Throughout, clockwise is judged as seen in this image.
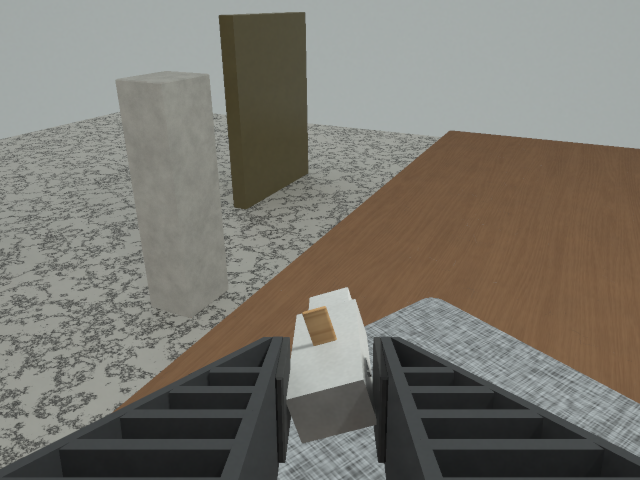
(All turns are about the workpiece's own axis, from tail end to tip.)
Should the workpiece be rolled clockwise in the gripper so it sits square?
Yes
